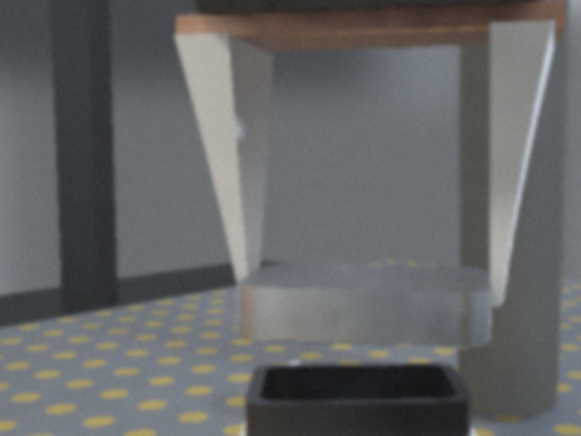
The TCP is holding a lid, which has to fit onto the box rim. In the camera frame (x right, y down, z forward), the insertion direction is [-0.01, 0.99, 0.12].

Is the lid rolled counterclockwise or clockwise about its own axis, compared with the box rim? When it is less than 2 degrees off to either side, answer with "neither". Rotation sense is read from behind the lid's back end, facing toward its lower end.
Clockwise
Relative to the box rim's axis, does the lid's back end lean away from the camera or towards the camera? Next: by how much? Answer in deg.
0 degrees
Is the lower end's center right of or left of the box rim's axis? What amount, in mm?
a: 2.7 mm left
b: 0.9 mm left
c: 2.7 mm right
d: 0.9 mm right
c
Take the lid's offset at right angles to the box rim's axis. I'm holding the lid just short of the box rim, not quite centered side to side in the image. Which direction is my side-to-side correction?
Leftward.
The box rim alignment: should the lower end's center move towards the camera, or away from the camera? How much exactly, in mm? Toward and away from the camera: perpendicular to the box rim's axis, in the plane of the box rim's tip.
0.3 mm towards
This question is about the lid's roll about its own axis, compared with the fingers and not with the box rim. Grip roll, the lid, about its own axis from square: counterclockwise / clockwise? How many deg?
7 degrees counterclockwise
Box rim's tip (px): (357, 381)
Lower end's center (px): (368, 325)
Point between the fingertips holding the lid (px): (368, 301)
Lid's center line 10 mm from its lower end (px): (368, 286)
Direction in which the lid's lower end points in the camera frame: [-0.01, 0.99, 0.12]
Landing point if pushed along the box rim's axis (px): (368, 381)
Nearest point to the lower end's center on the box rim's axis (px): (357, 325)
